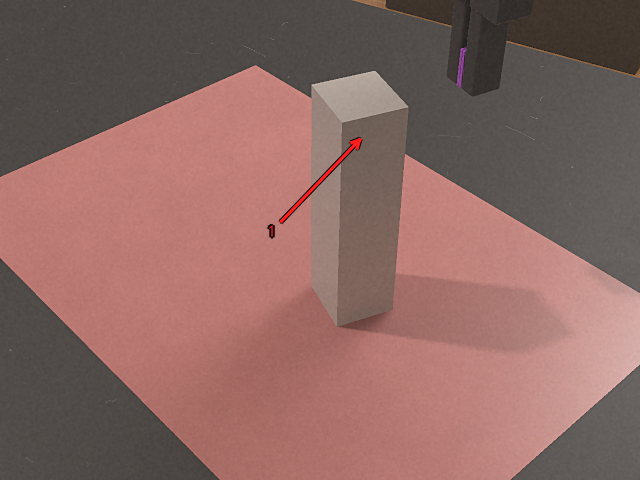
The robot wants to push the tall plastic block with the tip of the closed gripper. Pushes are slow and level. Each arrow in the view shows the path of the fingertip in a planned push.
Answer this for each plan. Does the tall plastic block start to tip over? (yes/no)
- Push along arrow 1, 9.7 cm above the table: yes
